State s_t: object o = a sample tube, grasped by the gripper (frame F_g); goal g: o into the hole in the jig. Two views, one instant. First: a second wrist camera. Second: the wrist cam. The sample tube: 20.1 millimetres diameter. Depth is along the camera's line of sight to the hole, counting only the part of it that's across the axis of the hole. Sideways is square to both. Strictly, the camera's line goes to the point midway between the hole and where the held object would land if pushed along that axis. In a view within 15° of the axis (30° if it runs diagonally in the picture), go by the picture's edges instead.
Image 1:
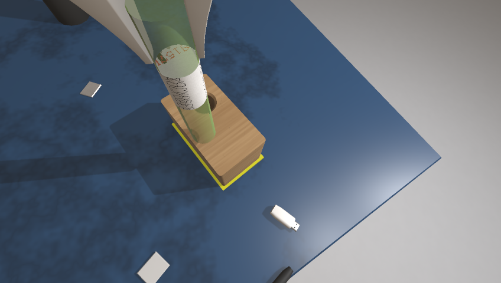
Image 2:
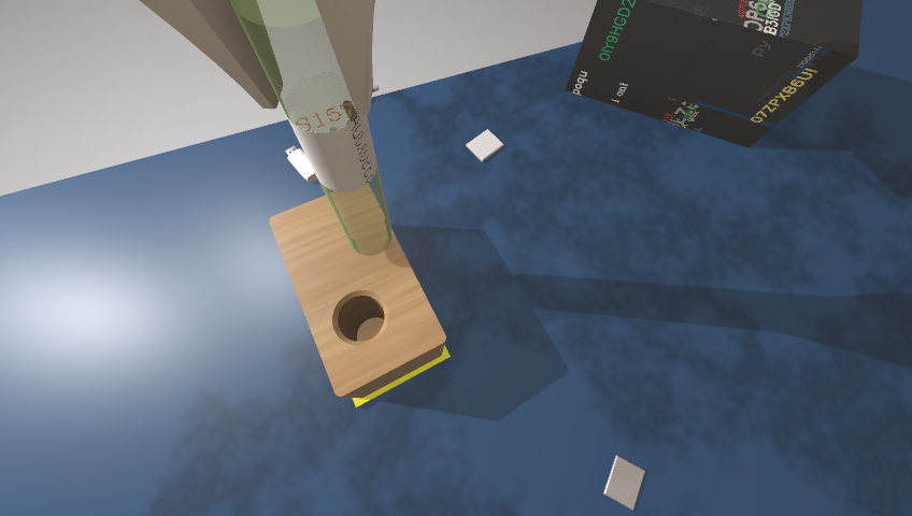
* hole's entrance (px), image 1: (203, 102)
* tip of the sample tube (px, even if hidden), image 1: (203, 133)
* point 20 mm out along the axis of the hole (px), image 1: (200, 90)
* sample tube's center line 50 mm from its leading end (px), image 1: (192, 102)
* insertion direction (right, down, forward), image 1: [-0.05, 0.39, 0.92]
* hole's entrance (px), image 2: (360, 317)
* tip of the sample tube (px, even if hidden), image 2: (370, 236)
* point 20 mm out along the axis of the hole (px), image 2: (352, 306)
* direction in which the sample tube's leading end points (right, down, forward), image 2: [-0.05, 0.39, 0.92]
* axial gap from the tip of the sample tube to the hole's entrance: 10 mm
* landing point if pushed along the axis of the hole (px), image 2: (373, 244)
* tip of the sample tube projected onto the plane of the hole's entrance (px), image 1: (205, 137)

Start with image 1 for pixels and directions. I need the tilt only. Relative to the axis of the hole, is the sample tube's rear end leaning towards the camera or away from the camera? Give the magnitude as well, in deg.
0°

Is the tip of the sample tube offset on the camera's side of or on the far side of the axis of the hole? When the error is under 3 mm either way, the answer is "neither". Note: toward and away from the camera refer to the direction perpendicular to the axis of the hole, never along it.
camera's side

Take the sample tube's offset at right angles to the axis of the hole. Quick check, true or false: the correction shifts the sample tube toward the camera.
False
